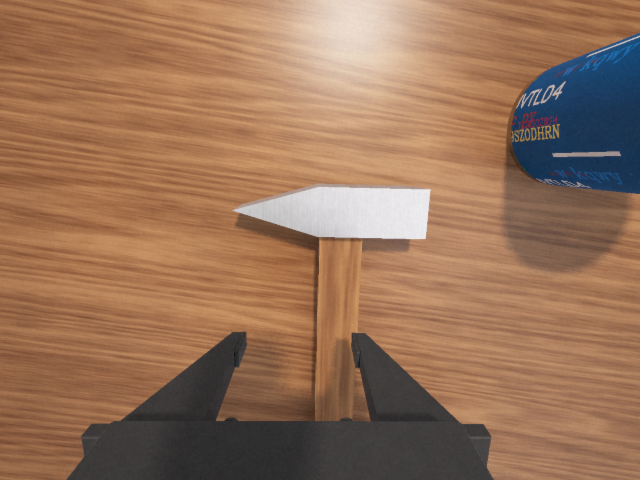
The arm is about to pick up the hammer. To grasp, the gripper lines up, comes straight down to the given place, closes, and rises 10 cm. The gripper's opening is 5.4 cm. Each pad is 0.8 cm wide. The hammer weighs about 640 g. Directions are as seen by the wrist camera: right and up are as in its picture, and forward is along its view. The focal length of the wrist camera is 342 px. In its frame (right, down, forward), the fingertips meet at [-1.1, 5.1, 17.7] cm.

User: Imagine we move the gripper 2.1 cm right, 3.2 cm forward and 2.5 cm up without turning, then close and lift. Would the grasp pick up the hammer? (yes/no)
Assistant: no
